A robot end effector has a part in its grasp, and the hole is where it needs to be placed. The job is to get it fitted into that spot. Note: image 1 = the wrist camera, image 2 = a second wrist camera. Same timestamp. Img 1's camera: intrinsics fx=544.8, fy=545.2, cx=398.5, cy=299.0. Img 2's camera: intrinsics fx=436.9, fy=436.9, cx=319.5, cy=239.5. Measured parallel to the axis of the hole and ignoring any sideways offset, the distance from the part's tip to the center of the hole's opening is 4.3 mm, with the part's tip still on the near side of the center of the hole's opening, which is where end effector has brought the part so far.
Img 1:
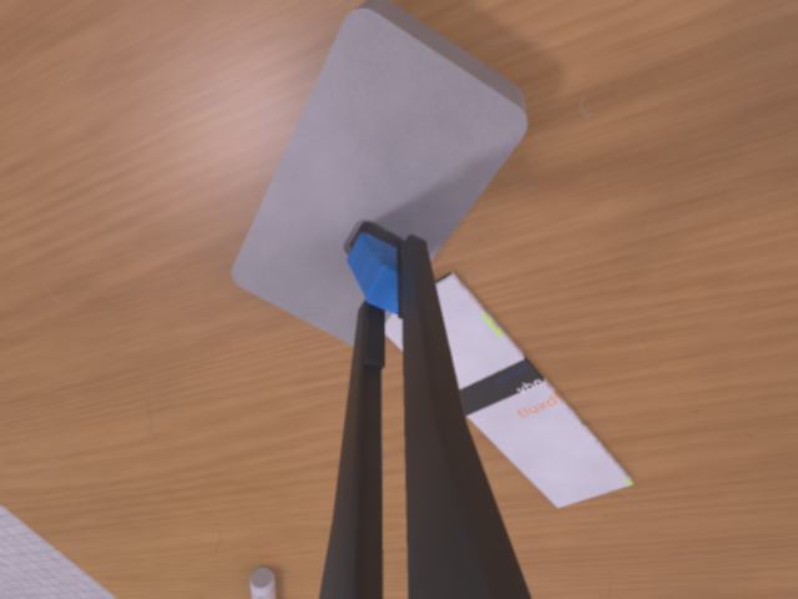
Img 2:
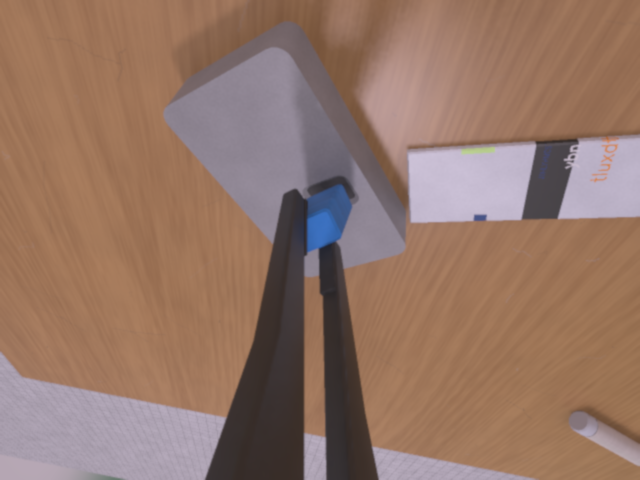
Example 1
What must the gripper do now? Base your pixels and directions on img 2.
Tilt the part's back end 5° to the right and 26° further from the camera, pivoting on its tip. Then slide it straight in.
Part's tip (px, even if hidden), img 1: [375, 256]
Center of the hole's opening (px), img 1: [378, 249]
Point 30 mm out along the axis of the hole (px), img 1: [358, 304]
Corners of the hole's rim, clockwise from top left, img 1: [363, 221], [410, 248], [392, 275], [346, 249]
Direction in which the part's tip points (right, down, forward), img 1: [-0.23, -0.34, 0.91]
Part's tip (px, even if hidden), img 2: [329, 203]
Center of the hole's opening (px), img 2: [330, 195]
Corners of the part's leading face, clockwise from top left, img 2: [307, 199], [340, 185], [351, 207], [318, 221]
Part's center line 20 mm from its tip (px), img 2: [320, 218]
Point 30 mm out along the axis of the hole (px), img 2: [319, 252]
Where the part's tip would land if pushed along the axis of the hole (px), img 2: [330, 196]
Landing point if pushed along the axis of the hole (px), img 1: [377, 249]
